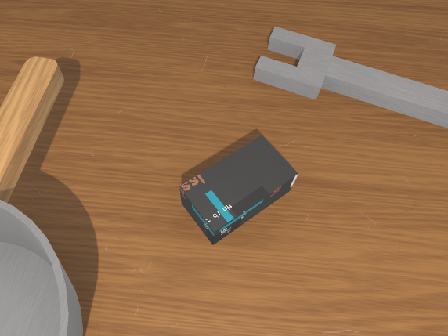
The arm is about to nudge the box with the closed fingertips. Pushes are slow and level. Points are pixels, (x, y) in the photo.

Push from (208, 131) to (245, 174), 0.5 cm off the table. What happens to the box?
It slides, and turns clockwise by about 25° (seen from above).
